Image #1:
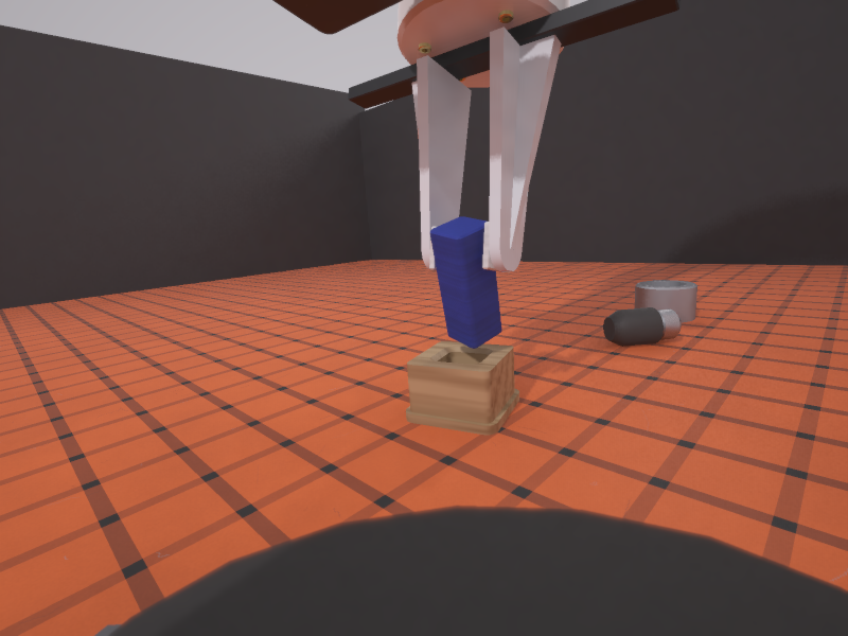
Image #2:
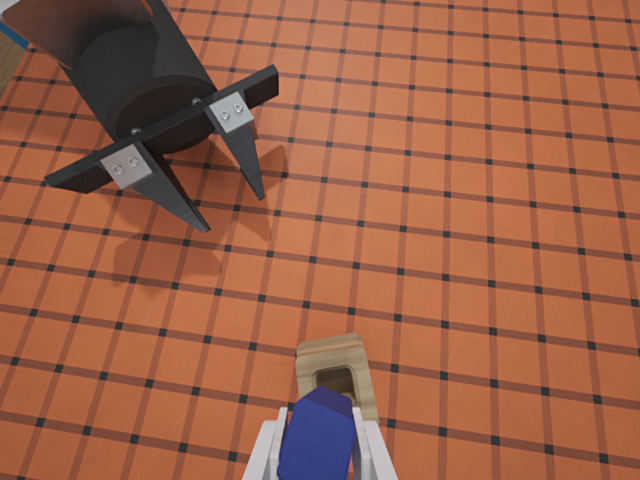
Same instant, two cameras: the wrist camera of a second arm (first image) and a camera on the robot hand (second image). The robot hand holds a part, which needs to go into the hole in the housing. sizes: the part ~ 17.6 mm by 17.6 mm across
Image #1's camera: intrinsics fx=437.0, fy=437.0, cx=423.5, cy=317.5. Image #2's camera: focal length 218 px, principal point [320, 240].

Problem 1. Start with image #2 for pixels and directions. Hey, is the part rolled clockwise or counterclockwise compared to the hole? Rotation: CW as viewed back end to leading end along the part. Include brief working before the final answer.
Across its leading end, its midline runs from [312, 406] to [346, 421]
Matched to the hole, that would run from [311, 416] to [346, 410]
So it's rolled about 27° clockwise
So: clockwise
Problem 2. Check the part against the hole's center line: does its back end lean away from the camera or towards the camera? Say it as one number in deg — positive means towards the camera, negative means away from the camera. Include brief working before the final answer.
Leading end at [329, 413]
30 mm back along its center line: [322, 431]
If it were straight, that would be at [331, 469]
The difference has a component of 35.3 px towards the camera
At about 3.69 px/mm, that's 35.3 / 3.69 = 9.6 mm
Its back end leans asin(9.6 / 30) = 19° that way, so its leading end points away from the camera
So: 19
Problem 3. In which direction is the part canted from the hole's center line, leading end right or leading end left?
right
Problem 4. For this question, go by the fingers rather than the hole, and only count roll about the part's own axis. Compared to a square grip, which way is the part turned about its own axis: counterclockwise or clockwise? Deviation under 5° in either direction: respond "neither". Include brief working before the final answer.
Across its leading end, its midline runs from [312, 406] to [346, 421]
Square in the fingers, that would run from [311, 413] to [347, 414]
So it's rolled about 19° clockwise
So: clockwise
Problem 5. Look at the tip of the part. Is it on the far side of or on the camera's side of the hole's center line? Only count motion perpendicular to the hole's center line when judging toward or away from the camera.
far side
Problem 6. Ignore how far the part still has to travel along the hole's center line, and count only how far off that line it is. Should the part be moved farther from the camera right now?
No
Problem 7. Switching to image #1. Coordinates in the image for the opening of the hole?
[461, 354]
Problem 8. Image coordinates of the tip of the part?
[474, 334]
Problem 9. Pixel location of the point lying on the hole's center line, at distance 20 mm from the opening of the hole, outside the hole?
[459, 308]
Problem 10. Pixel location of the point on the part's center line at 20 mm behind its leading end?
[469, 292]
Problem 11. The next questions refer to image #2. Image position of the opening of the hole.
[336, 391]
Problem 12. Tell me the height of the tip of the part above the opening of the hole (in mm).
8.0
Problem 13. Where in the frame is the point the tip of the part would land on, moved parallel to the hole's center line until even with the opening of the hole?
[328, 404]
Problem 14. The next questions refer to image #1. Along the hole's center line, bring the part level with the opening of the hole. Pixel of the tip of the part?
[475, 352]
